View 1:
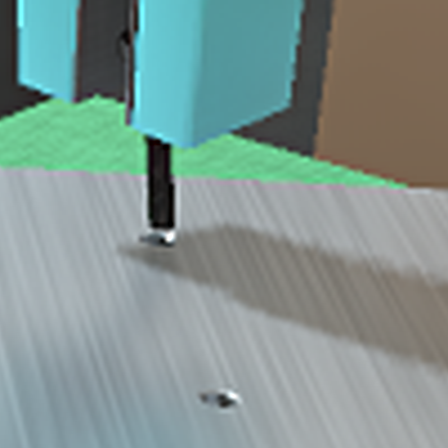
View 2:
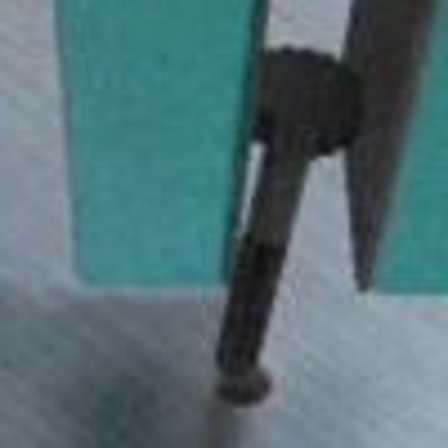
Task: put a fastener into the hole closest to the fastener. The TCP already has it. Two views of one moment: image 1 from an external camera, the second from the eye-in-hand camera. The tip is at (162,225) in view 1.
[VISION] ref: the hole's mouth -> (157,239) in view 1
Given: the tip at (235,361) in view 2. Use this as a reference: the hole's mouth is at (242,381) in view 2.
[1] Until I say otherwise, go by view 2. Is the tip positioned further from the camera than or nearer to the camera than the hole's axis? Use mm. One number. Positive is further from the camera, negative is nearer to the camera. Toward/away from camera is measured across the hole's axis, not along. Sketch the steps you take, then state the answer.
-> View 2: tip at (235,361), hole at (242,381)
View 1: tip at (162,225), hole at (157,239)
Let g be the gap along the axis, d the offset away from view 2's camera, and s the offset to the right in view 2
s ≈ -0.7 mm
In view 2 it looks 1.2 mm out along the axis: 0.55 g + 0.83 d + 0.01 s = 1.2
In view 1 it looks 1.5 mm out along the axis: 0.94 g - 0.22 d + 0.26 s = 1.5
Solving: g = 1.8 mm, d = 0.2 mm
Final answer: 0.2
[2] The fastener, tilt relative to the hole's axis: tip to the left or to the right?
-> left
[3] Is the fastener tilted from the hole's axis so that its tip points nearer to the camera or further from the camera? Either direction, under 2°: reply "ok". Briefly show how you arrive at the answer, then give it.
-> Tip at (235,361)
20 mm back along its center line: (296,116)
If it were straight, that would be at (277,158)
The difference has a component of 49.2 px further from the camera
At about 13.87 px/mm, that's 49.2 / 13.87 = 3.5 mm
Its top leans asin(3.5 / 20) = 10° that way, so its tip points nearer to the camera
Final answer: nearer
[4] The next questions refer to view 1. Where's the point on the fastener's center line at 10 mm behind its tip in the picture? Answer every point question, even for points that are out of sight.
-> (158,140)
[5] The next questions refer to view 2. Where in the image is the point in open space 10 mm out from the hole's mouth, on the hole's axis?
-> (261,293)
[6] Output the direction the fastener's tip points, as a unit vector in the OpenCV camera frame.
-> [-0.10, 0.62, 0.78]
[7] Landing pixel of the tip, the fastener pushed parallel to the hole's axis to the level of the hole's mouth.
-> (232,377)
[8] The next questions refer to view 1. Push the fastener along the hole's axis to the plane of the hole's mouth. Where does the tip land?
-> (160,241)
